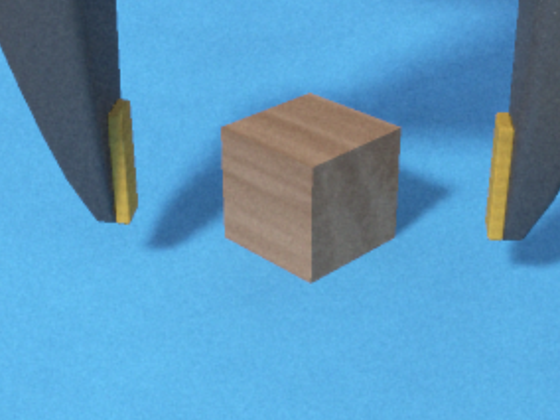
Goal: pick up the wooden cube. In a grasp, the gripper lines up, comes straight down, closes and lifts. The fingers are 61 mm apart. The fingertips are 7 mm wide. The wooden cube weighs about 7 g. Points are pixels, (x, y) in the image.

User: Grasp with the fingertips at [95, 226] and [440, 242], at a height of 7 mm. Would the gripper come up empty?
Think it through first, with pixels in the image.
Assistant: Way in: clear.
The fingers overlap it by 16 mm from their tips.
They meet a corner or a slope.
That's too steep for friction to hold.
Answer: Yes.
